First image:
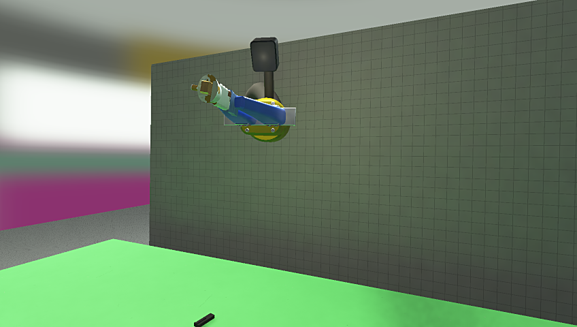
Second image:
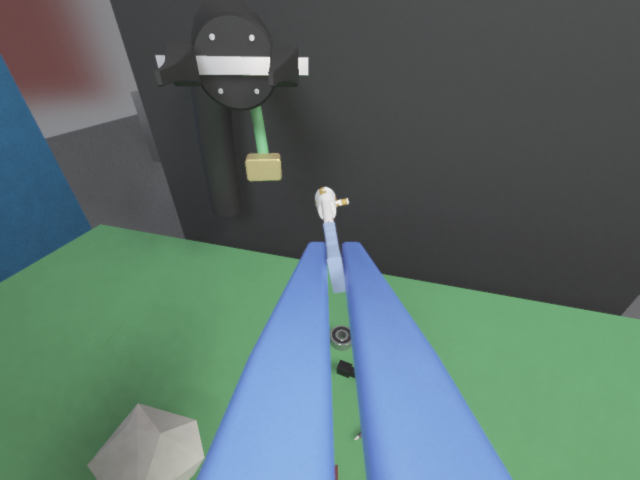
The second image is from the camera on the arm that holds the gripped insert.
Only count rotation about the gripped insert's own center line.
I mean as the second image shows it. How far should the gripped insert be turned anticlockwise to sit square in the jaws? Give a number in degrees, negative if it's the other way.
-10

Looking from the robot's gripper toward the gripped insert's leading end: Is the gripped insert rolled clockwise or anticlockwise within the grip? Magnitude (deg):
anticlockwise, 10°

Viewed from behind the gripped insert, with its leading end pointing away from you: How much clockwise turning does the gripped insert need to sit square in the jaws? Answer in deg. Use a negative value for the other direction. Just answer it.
+10
